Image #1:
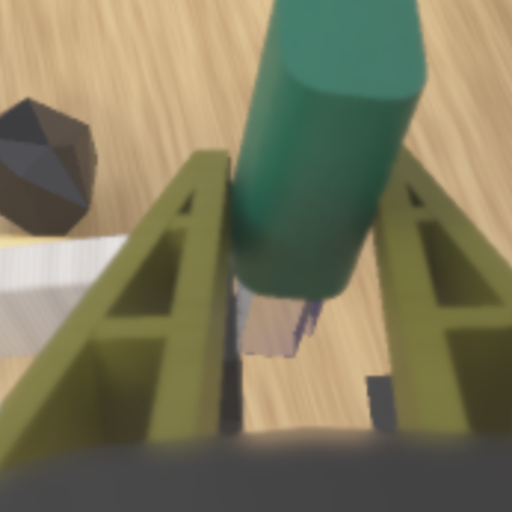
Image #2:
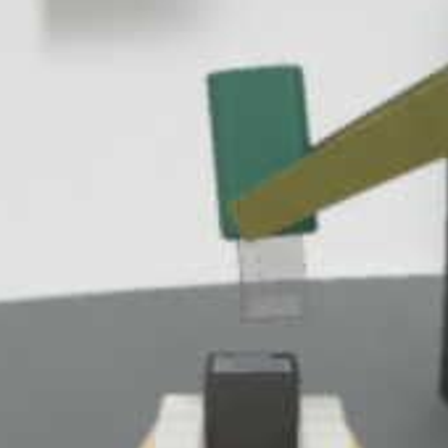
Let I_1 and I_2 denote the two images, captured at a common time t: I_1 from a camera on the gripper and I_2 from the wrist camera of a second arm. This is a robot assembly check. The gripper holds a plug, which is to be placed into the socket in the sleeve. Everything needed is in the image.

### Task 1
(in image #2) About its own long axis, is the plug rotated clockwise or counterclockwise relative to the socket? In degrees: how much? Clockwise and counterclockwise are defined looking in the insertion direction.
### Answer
Clockwise, 2.2°

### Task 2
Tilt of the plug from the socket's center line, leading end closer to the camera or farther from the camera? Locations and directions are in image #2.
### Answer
Closer
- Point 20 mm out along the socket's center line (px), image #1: (155, 219)
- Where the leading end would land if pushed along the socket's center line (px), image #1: (266, 336)
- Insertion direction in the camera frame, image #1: [0.02, 0.54, 0.84]
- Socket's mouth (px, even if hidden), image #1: (173, 309)
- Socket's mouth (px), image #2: (252, 364)
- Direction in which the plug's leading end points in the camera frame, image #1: [-0.18, 0.61, 0.77]
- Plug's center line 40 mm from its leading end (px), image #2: (257, 101)
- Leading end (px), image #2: (277, 318)
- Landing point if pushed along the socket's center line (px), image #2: (276, 347)

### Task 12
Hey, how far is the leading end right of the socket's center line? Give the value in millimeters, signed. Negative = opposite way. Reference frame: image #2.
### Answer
+4

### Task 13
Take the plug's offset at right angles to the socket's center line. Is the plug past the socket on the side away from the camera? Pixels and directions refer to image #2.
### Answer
Yes
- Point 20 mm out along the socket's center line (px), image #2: (252, 247)

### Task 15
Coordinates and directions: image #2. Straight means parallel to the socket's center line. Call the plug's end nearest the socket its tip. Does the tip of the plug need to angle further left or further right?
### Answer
Further left

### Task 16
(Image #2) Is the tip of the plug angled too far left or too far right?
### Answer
Too far right
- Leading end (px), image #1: (264, 315)

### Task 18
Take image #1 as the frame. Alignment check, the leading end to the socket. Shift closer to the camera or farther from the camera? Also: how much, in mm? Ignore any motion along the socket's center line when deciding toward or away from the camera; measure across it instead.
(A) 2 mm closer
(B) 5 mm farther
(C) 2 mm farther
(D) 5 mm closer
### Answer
B

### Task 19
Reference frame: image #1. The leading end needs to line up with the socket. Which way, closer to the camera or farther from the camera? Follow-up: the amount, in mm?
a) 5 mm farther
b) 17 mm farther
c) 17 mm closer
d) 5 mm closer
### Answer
a
